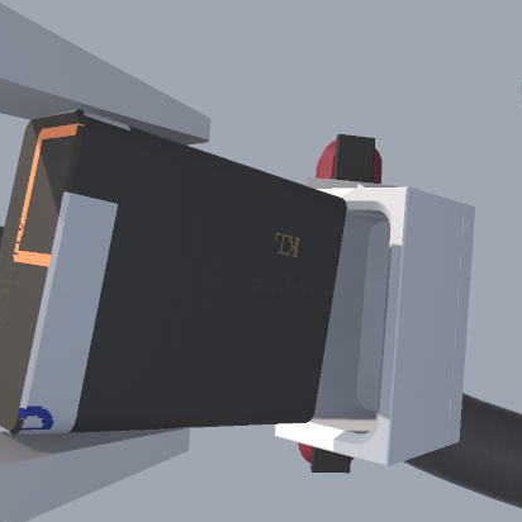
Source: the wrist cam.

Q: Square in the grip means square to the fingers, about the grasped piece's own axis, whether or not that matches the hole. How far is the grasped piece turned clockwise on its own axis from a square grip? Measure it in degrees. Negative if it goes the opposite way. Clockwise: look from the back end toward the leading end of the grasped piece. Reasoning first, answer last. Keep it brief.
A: Across its leading end, its midline runs from (283, 412) to (317, 200)
Square in the fingers, that would run from (286, 413) to (313, 200)
So it's rolled about 3° clockwise
Answer: 3
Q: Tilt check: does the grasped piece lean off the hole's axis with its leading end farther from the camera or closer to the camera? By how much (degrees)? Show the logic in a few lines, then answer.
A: Leading end at (300, 304)
50 mm back along its center line: (85, 273)
If it were straight, that would be at (97, 302)
The difference has a component of 15.6 px farther from the camera
At about 3.48 px/mm, that's 15.6 / 3.48 = 4.5 mm
Its back end leans asin(4.5 / 50) = 5° that way, so its leading end points closer to the camera
Answer: 5° closer
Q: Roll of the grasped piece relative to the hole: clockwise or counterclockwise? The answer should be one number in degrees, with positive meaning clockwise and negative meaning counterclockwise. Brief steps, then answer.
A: Across its leading end, its midline runs from (283, 412) to (317, 200)
Matched to the hole, that would run from (284, 412) to (315, 200)
So it's rolled about 2° clockwise
Answer: 2
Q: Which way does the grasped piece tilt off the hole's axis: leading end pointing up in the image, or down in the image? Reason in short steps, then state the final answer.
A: Leading end at (300, 304)
50 mm back along its center line: (85, 273)
If it were straight, that would be at (97, 302)
The difference has a component of 29.3 px up in the image
At about 5.99 px/mm, that's 29.3 / 5.99 = 4.9 mm
Its back end leans asin(4.9 / 50) = 6° that way, so its leading end points down in the image
Answer: down
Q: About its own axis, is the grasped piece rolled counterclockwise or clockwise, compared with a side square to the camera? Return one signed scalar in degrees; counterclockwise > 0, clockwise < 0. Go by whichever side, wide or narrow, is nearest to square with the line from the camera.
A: 0
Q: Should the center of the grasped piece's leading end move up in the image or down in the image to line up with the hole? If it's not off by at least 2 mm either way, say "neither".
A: down
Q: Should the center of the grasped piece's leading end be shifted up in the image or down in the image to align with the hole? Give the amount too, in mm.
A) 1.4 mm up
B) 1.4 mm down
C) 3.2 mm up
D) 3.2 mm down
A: D
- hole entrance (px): (337, 318)
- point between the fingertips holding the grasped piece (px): (174, 280)
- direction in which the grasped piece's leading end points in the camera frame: [0.62, 0.17, 0.76]
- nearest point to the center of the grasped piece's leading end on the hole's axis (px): (300, 318)
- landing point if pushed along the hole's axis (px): (337, 305)
